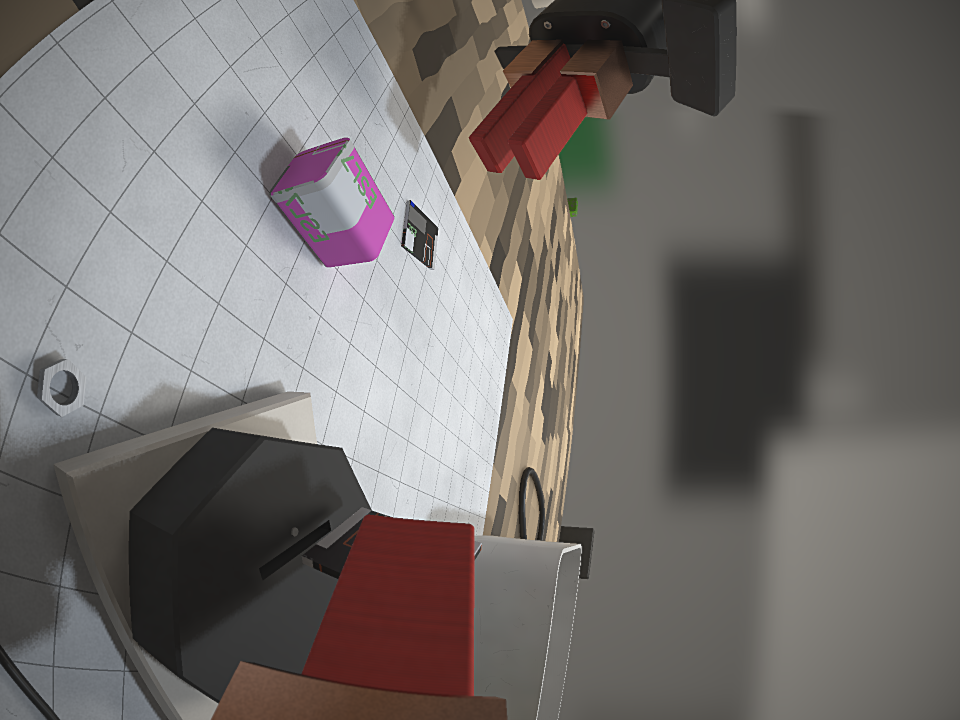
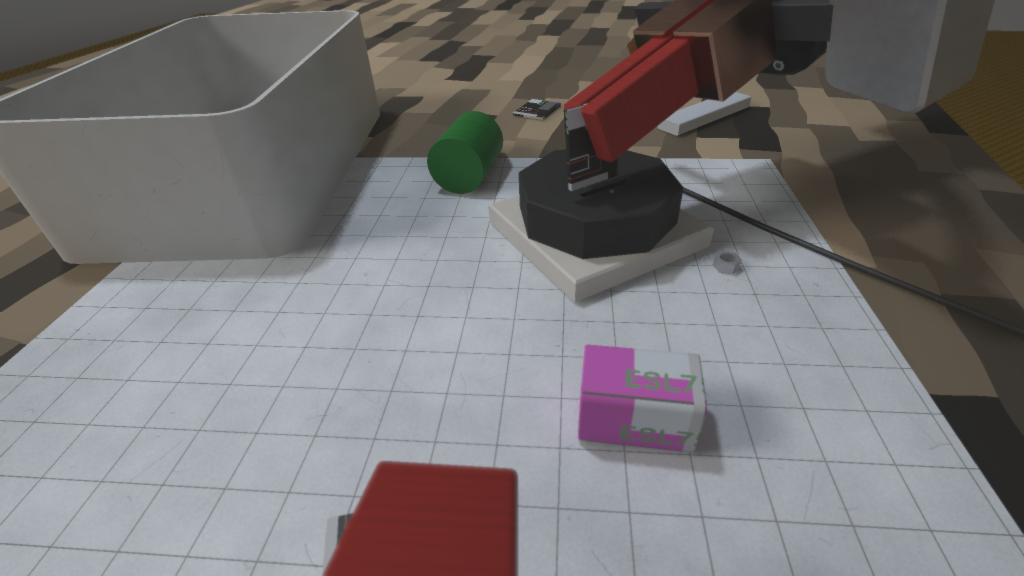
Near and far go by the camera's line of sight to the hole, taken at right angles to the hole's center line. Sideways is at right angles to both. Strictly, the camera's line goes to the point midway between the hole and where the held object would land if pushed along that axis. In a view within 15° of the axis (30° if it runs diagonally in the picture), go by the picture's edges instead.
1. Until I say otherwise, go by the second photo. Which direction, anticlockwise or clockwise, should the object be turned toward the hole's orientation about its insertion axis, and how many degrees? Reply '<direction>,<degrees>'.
clockwise,2

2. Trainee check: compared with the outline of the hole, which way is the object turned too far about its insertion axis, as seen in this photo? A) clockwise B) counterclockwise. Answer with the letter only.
B

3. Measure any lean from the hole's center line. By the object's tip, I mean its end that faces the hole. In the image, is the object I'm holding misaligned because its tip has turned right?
Yes

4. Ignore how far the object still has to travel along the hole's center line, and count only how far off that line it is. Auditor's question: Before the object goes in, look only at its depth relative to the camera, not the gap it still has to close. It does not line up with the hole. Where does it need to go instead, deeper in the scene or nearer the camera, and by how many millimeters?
Deeper in the scene, 5.8 mm

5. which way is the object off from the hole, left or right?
left

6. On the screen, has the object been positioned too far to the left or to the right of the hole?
It has been positioned too far to the left.

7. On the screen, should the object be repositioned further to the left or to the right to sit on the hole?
It should be repositioned further to the right.

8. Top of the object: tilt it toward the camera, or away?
Toward

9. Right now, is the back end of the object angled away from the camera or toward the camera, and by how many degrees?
Away from the camera, 6 degrees

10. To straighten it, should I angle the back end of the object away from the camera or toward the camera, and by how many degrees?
Toward the camera, 6 degrees
